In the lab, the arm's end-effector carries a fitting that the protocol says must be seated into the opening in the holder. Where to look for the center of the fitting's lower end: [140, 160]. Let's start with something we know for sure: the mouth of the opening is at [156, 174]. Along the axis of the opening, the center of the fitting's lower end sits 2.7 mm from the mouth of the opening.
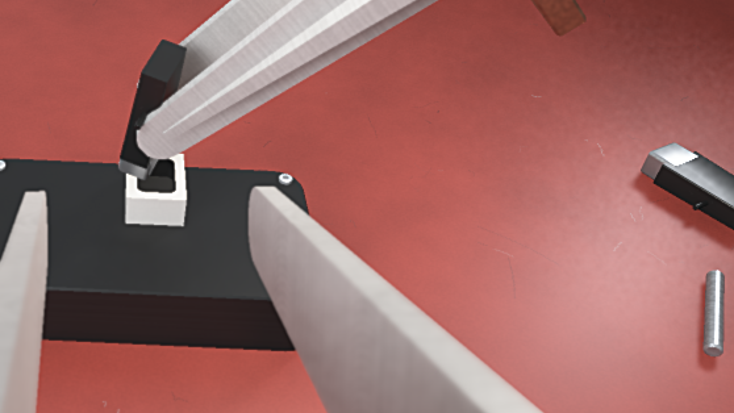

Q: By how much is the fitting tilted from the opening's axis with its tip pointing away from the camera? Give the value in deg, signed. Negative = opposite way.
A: 8
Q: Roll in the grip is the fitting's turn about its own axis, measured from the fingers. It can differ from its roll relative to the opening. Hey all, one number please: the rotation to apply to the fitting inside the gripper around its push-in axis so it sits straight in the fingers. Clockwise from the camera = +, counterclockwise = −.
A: -19°
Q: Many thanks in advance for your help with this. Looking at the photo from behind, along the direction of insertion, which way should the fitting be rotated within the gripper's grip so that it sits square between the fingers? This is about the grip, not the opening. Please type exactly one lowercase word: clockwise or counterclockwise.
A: counterclockwise
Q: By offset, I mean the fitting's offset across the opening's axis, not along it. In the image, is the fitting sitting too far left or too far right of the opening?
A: Left
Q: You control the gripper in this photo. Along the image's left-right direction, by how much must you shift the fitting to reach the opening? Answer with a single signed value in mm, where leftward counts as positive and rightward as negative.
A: -5.1 mm
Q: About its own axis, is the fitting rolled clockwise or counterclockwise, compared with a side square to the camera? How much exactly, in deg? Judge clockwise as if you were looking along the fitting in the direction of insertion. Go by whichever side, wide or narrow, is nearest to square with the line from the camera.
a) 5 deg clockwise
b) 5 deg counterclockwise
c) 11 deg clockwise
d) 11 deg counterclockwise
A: c
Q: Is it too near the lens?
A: No
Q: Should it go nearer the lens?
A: Yes
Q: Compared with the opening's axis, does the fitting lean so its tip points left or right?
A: Left
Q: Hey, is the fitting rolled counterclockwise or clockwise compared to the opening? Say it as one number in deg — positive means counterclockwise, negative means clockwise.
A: -20
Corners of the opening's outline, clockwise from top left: [136, 156], [174, 158], [176, 193], [136, 191]
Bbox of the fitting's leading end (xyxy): [117, 140, 162, 181]
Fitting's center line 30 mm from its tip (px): [158, 85]
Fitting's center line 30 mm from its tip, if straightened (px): [146, 75]
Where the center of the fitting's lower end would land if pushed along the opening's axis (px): [139, 167]
